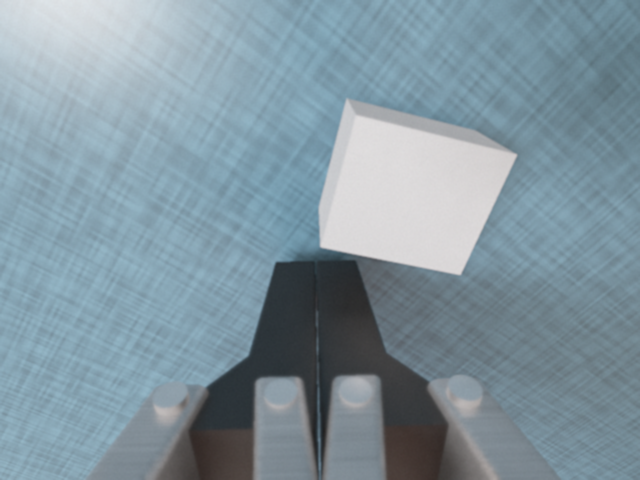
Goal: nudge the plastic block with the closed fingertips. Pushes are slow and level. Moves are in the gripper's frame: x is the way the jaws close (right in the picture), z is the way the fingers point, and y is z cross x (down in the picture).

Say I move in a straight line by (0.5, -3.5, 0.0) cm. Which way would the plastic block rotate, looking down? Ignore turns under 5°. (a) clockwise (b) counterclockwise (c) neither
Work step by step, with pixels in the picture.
The push goes from (316, 297) to (338, 156).
In the picture, it goes mostly up.
The center of mass is at (402, 185). Projected to the push's height, it's at (399, 180).
The push's line passes left of the center of mass.
Pushing up, left of the center of mass, turns it clockwise.
Answer: a

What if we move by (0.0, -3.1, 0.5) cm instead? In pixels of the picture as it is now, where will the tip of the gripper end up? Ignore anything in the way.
(314, 165)

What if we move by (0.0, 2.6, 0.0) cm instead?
(318, 374)

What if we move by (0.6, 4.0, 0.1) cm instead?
(338, 406)

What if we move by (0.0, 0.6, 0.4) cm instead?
(316, 305)
